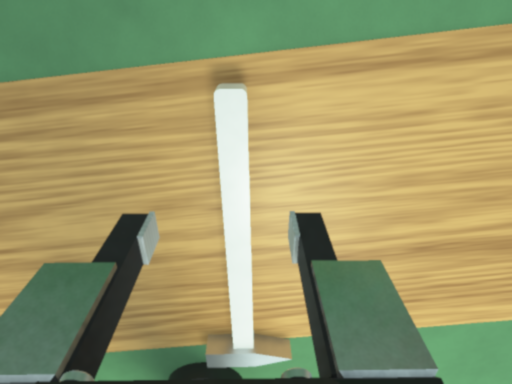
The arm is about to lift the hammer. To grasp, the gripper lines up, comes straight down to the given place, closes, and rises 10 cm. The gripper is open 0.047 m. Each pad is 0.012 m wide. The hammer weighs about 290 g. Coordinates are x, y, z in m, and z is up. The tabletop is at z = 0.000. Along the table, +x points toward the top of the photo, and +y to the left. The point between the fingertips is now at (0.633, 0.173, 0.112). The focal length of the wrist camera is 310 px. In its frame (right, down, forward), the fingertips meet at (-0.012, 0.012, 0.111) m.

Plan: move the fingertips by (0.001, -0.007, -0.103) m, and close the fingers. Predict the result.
It swings in the fingers, since they grip too far from its center of mass.
